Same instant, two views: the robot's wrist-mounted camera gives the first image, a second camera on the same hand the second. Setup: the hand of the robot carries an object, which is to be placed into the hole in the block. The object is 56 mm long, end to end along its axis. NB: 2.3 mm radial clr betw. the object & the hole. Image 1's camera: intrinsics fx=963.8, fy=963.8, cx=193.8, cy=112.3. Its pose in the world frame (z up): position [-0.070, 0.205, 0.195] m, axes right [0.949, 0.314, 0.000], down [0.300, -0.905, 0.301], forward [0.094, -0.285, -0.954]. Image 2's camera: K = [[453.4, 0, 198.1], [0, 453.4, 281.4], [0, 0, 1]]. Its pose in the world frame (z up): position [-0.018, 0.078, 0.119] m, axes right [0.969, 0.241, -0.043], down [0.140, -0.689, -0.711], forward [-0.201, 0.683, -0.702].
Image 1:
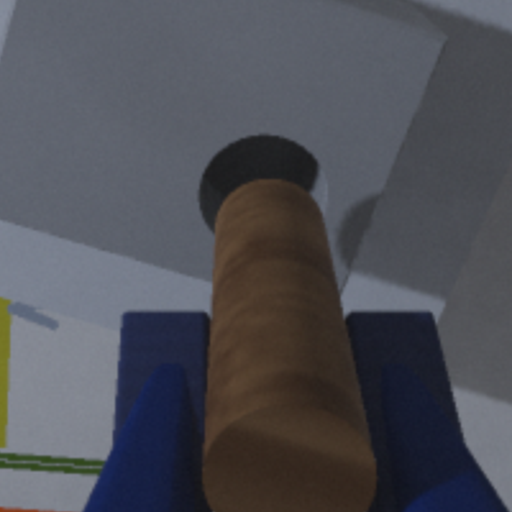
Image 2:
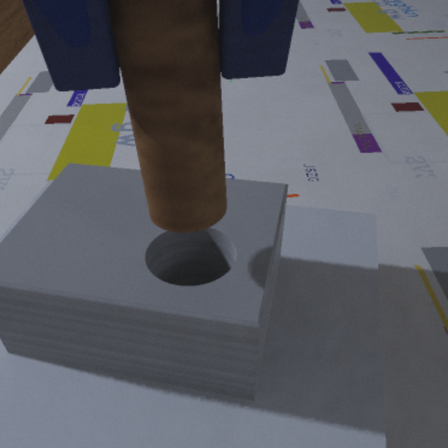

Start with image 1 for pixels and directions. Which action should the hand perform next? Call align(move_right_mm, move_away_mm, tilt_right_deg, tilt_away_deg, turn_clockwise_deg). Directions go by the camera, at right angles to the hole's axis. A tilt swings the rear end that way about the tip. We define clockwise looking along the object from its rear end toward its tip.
align(-0.1, -0.2, 2, 0, 0)
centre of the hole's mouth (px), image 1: [263, 195]
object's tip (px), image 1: [269, 229]
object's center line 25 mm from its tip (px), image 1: [276, 313]
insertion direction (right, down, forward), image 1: [0.00, -0.30, 0.95]
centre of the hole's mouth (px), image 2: [190, 253]
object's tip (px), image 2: [188, 208]
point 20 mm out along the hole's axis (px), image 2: [185, 176]
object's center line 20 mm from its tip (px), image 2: [176, 115]
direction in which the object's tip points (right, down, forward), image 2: [0.09, 0.71, 0.70]
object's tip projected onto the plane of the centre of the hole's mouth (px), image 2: [191, 254]
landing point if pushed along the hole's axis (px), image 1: [263, 196]
